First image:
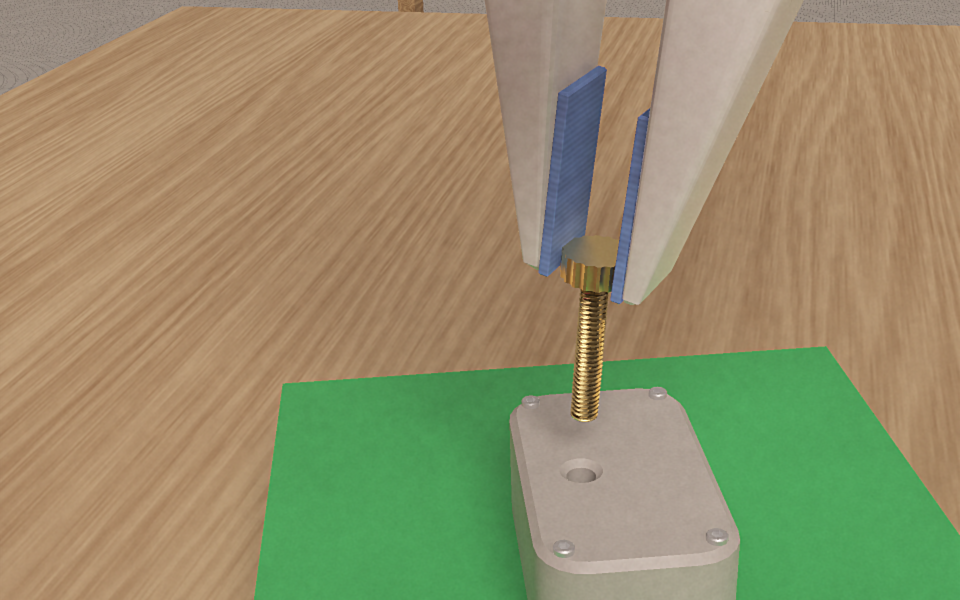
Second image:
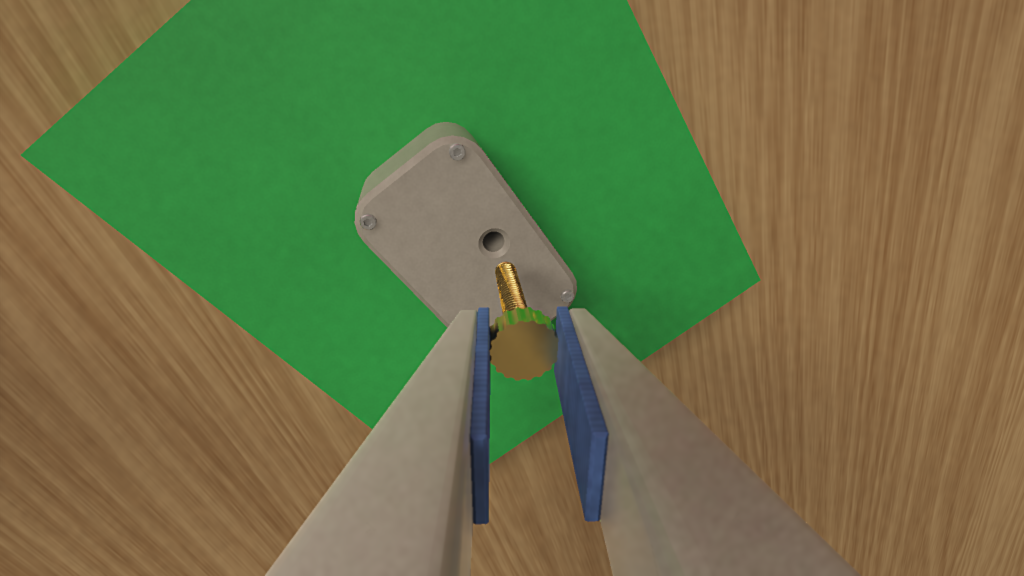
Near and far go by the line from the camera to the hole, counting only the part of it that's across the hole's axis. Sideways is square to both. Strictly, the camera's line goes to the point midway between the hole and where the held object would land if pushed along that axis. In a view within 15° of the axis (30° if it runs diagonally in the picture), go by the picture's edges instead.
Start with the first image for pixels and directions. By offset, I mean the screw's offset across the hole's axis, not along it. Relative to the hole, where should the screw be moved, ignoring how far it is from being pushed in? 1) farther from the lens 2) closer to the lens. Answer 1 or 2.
2
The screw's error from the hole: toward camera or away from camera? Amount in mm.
Away from camera, 3.7 mm.
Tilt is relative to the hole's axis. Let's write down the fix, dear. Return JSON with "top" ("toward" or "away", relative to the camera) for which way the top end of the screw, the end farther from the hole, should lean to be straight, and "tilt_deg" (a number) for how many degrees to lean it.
{"top": "away", "tilt_deg": 2}
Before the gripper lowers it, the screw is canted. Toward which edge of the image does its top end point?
Right
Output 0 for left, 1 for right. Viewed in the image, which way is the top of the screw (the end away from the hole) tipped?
1
